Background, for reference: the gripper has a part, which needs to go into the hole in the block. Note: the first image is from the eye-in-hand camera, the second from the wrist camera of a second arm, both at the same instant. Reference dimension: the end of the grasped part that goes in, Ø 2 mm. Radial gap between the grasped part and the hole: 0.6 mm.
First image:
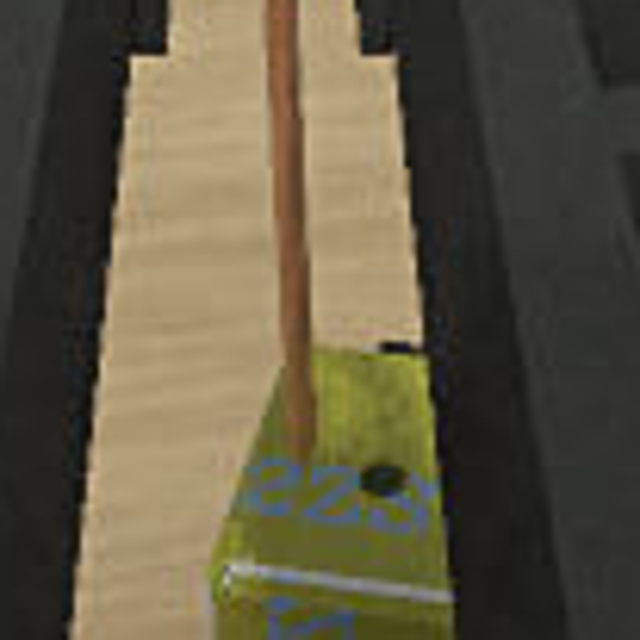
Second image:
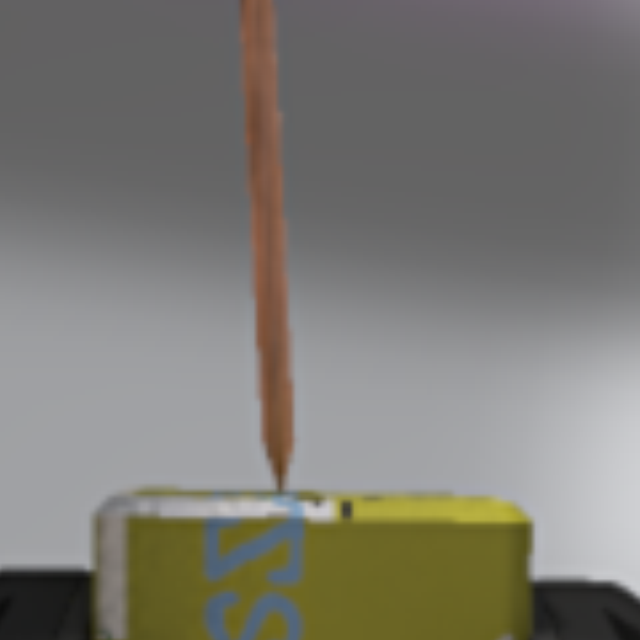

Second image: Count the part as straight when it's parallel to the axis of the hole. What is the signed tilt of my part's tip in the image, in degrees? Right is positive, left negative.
3.3°
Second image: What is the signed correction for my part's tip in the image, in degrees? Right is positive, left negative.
-3.3°
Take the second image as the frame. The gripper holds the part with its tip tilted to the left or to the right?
The tip is tilted to the right.
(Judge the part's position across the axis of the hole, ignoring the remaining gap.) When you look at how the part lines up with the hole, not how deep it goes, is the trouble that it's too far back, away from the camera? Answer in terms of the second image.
Yes
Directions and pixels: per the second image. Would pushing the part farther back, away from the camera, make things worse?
Yes
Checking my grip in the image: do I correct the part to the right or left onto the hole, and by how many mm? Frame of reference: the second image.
Right, 1 mm
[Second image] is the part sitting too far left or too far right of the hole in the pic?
too far left
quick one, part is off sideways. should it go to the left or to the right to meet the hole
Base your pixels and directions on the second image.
to the right
